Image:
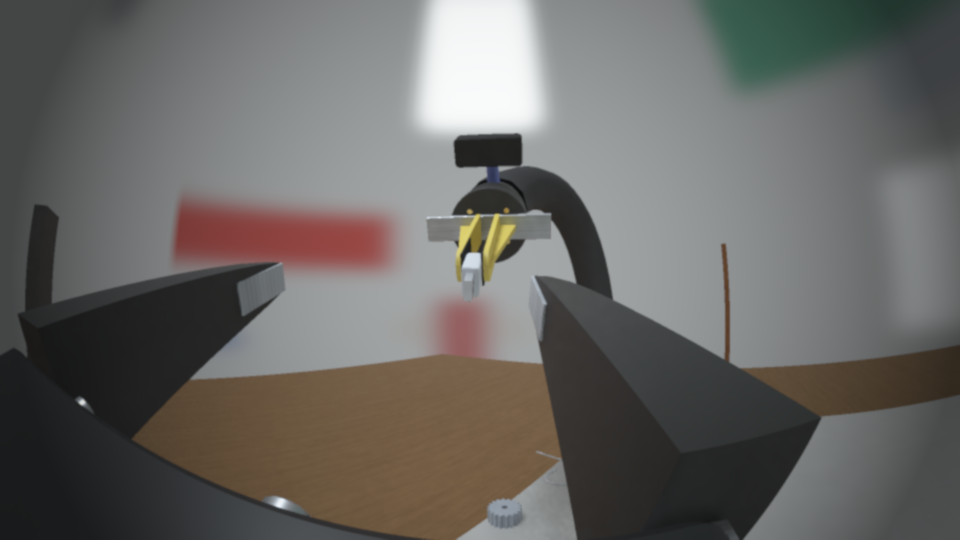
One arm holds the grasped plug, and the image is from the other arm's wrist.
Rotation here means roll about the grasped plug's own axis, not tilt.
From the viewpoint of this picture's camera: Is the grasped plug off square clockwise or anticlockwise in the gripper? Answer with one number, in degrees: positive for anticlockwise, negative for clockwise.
-4
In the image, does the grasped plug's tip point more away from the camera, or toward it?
Toward
